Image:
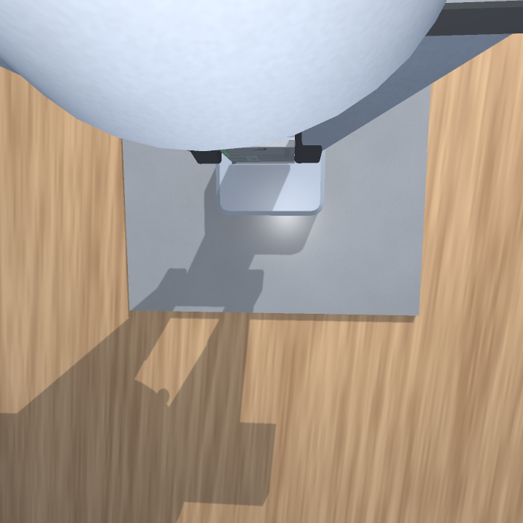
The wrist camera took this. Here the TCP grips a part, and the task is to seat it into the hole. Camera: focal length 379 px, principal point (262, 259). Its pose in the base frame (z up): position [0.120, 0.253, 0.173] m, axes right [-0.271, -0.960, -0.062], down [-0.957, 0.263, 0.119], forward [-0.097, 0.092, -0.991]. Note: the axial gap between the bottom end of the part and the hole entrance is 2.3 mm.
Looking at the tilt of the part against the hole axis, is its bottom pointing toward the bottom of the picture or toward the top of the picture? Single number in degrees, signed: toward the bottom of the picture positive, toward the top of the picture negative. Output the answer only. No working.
0
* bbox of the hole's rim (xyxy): [231, 155, 294, 163]
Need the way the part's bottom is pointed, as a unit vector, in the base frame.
[0.00, 0.00, -1.00]
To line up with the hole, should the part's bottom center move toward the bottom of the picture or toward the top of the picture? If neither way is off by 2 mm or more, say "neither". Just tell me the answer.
neither
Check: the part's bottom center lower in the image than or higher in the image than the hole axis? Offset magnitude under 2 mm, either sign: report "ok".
ok
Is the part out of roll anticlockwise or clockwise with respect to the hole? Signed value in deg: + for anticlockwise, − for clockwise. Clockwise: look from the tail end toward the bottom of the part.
0
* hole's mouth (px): (263, 159)
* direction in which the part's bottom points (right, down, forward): [0.07, -0.12, 0.99]
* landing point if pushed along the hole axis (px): (262, 159)
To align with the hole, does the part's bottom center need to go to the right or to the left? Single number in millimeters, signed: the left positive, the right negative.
0.0
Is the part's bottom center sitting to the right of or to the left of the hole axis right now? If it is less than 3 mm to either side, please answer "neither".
neither
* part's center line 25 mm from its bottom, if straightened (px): (257, 147)
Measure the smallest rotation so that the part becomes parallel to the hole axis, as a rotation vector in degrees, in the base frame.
[0, 0, 0]
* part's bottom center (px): (262, 159)
